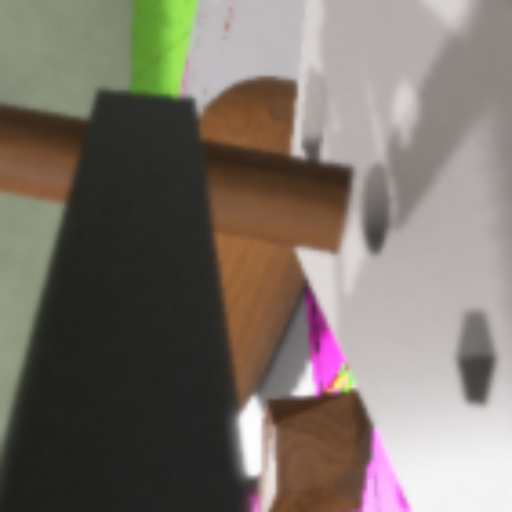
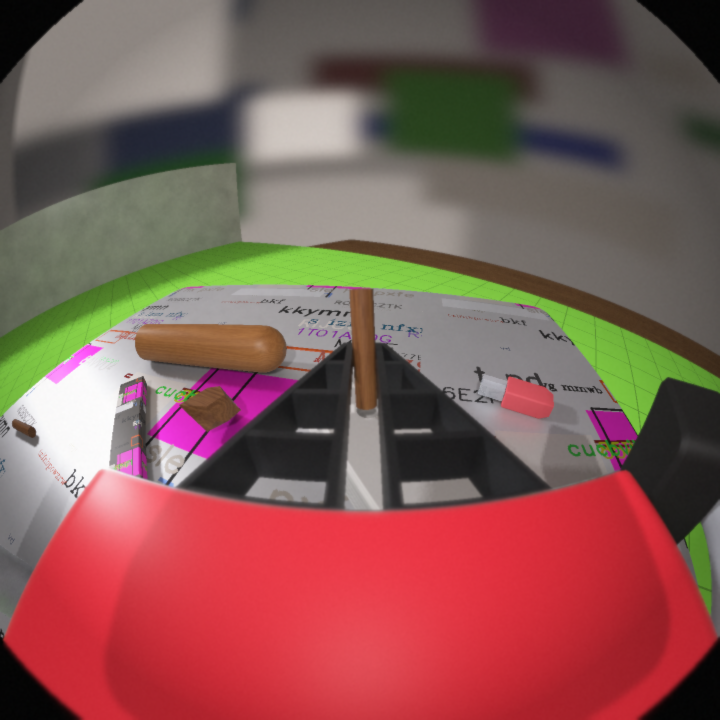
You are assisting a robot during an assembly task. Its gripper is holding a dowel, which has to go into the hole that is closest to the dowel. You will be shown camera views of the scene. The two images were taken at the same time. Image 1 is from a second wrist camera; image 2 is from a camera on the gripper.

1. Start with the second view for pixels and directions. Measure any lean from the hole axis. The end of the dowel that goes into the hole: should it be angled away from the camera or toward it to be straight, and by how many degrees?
Away from the camera, 14°
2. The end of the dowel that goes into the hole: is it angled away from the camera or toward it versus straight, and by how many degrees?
Toward the camera, 14°
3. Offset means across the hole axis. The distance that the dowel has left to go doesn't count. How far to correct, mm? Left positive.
-0.6 mm
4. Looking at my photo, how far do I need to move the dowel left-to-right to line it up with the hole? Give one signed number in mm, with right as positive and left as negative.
+0.6 mm
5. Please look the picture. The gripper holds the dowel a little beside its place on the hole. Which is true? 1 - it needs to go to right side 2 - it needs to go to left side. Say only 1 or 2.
1
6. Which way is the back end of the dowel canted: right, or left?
It's canted left.
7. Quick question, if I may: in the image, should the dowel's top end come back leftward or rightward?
It should come back 3° rightward.
